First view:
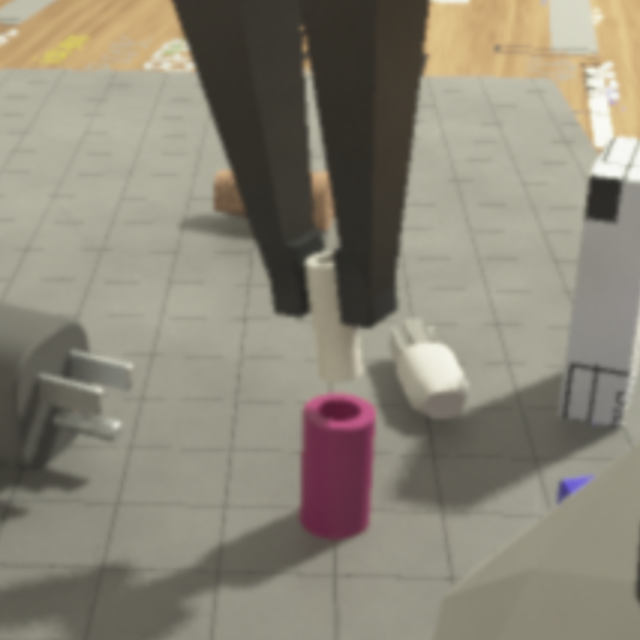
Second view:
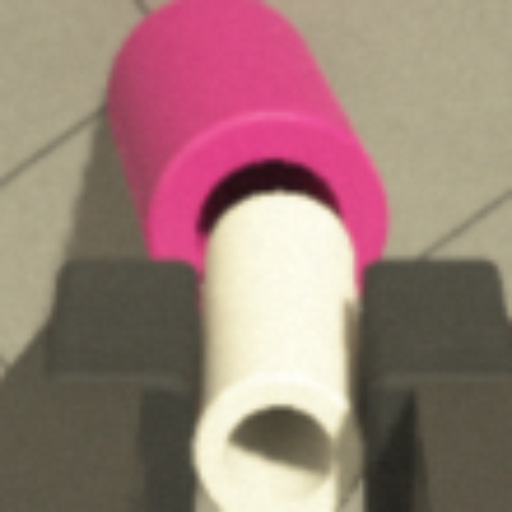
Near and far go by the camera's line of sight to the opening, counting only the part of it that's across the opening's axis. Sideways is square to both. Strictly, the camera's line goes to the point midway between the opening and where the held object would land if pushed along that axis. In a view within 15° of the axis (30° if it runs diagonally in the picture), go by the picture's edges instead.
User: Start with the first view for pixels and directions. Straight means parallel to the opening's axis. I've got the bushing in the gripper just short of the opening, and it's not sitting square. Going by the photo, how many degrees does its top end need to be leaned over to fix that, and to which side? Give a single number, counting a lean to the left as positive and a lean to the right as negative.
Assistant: -8°

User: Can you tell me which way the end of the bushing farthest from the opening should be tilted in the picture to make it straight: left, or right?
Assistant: Right

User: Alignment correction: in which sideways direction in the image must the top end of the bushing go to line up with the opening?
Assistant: Right

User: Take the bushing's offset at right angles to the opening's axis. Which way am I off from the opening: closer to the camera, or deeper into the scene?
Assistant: Deeper into the scene.

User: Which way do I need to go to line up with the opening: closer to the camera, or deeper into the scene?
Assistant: Closer to the camera.

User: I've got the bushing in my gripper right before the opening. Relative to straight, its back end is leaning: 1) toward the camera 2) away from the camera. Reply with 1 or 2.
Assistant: 2

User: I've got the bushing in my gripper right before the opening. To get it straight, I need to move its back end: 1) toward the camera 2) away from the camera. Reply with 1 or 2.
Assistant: 1
